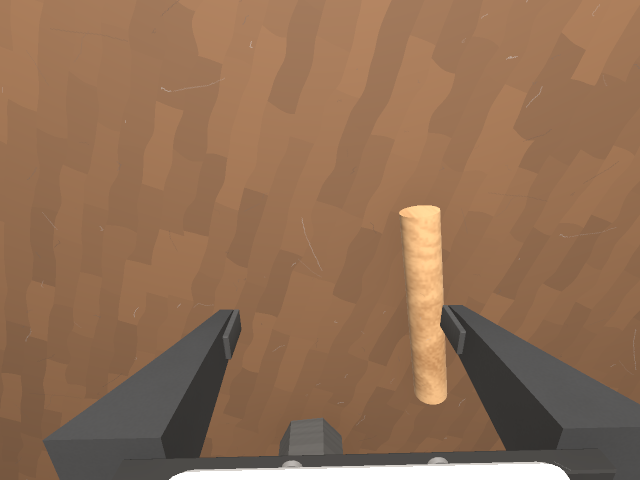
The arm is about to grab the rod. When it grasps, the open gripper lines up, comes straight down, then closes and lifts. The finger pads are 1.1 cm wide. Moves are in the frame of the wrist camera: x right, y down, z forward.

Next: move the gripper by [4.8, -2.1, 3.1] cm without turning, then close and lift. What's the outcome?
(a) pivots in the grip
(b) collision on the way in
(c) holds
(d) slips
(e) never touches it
d

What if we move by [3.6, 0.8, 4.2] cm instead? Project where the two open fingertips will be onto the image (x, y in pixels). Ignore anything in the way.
[318, 315] and [475, 312]

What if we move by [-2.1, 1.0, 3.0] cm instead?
[216, 325] and [383, 321]
